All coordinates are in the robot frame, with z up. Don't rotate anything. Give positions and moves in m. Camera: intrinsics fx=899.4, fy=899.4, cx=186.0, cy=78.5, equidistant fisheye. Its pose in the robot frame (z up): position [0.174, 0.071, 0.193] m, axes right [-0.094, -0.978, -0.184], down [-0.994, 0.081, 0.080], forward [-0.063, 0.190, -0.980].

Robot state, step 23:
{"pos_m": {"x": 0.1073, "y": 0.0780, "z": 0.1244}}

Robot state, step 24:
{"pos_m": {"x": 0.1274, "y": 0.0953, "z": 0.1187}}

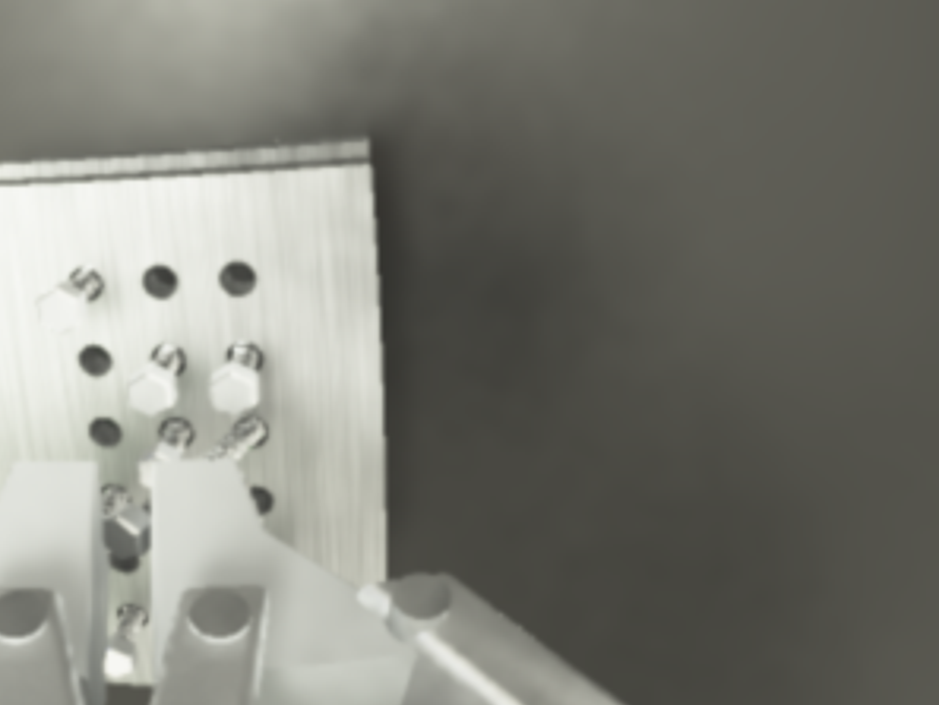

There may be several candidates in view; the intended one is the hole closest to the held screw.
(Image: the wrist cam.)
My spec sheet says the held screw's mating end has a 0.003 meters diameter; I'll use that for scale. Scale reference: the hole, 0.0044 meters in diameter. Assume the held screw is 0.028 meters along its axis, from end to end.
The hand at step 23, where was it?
{"x": 0.1073, "y": 0.0780, "z": 0.1244}
